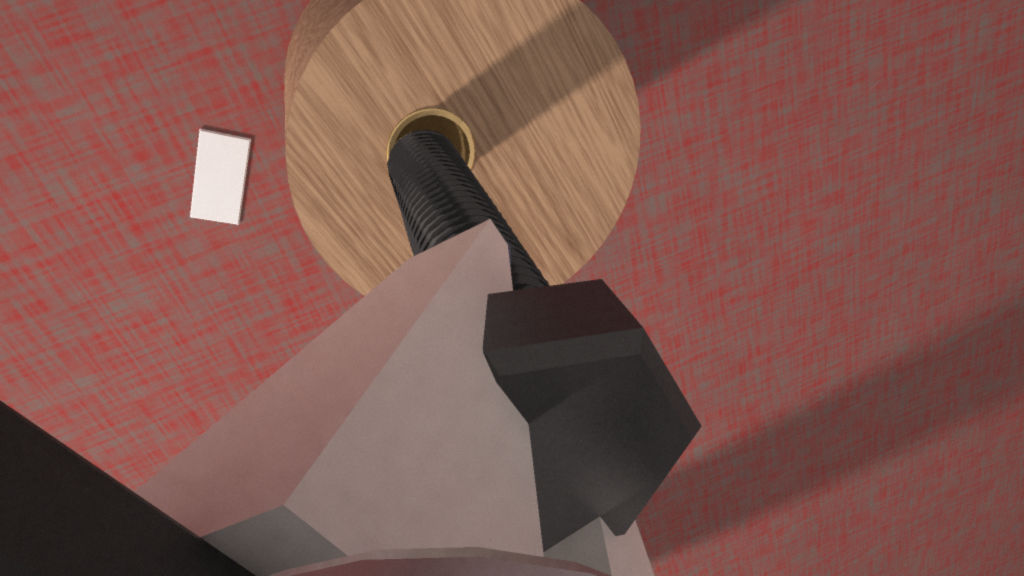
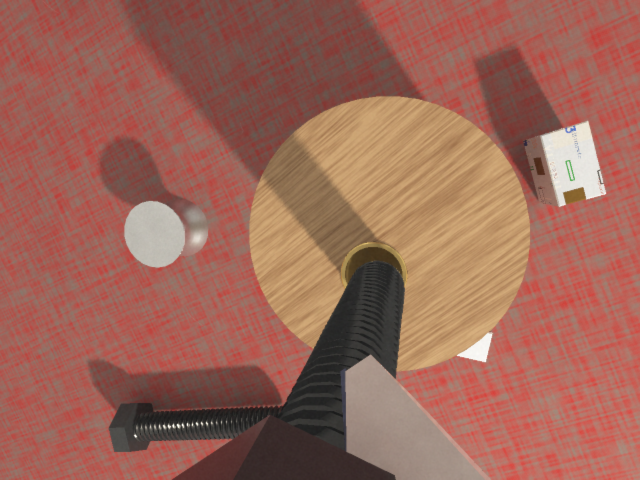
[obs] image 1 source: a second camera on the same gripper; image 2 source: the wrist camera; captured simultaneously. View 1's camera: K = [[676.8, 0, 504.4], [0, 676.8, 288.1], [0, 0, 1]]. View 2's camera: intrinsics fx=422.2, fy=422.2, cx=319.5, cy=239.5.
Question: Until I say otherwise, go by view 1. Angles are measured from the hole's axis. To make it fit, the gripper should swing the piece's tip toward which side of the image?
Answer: Left

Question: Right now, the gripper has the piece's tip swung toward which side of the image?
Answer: Right

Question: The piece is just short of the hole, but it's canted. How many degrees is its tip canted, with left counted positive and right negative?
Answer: -2°

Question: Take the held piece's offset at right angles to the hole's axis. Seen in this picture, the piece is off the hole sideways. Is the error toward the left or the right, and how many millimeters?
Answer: Toward the left, 3 mm

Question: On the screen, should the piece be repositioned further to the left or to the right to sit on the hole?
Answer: It should be repositioned further to the right.

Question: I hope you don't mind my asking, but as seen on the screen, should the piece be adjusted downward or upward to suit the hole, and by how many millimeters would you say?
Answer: Upward, 2 mm

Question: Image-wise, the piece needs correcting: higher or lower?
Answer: Higher
